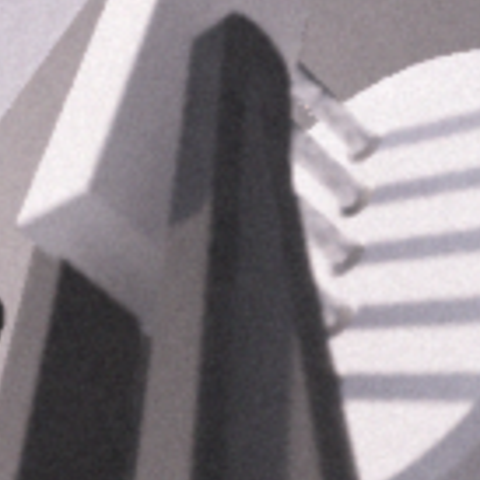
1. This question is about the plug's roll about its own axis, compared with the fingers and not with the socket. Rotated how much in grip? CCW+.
-12°

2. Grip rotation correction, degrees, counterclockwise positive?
+12°

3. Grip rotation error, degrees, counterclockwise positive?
-12°
